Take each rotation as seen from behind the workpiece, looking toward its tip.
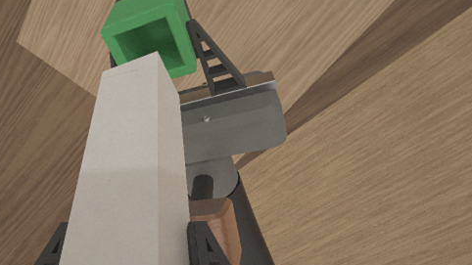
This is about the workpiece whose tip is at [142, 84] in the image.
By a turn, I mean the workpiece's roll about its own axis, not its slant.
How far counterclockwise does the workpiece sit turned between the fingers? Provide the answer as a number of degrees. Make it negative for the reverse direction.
24
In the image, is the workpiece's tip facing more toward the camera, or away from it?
away
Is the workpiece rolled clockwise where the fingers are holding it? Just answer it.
no
